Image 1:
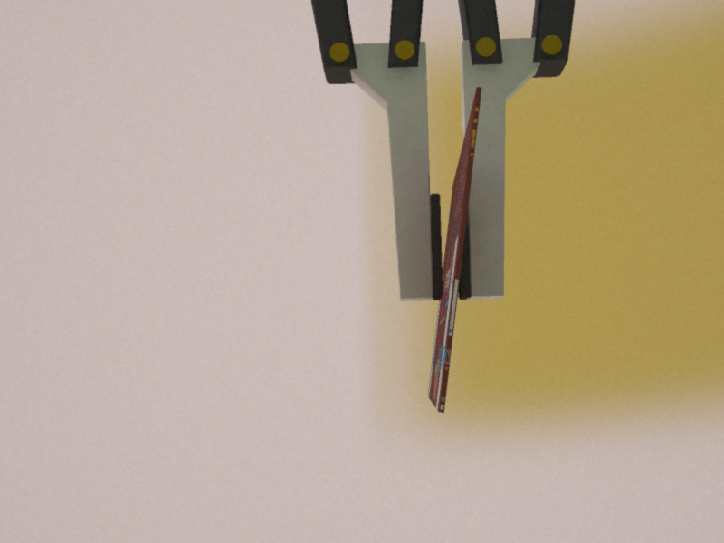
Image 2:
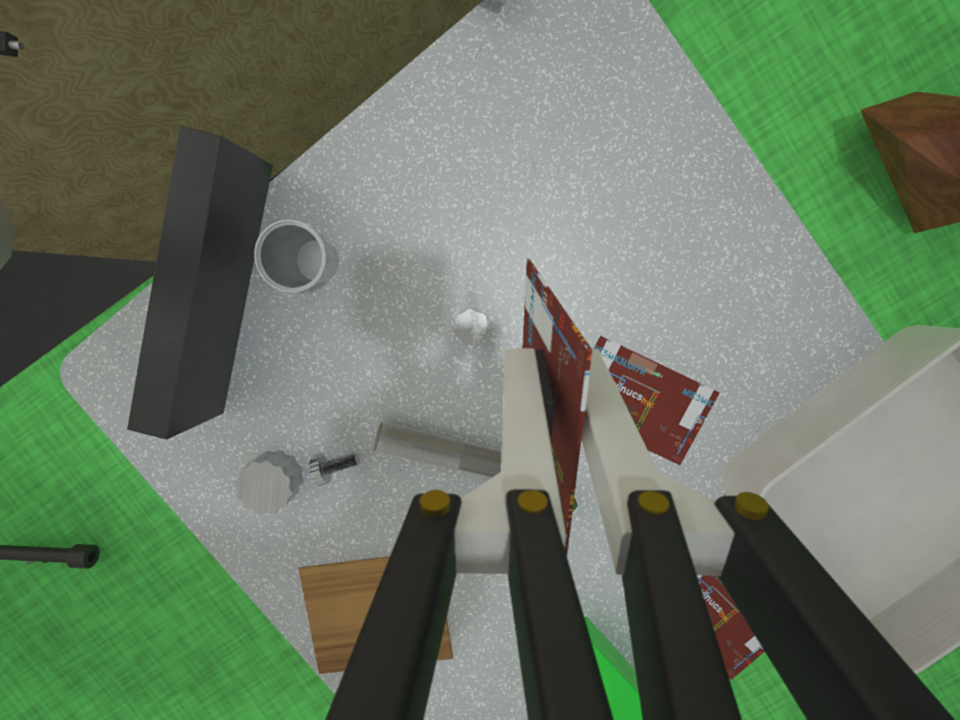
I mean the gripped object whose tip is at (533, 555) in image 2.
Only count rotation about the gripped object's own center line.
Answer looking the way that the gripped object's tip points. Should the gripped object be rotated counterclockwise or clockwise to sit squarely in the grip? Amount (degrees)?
clockwise, 8 degrees
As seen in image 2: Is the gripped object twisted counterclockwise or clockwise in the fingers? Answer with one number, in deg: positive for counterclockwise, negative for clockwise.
8
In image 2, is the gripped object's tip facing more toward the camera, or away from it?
away
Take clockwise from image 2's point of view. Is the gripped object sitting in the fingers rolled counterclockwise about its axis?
yes
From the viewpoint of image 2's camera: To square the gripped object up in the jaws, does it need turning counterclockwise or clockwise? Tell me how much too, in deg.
clockwise, 8 degrees
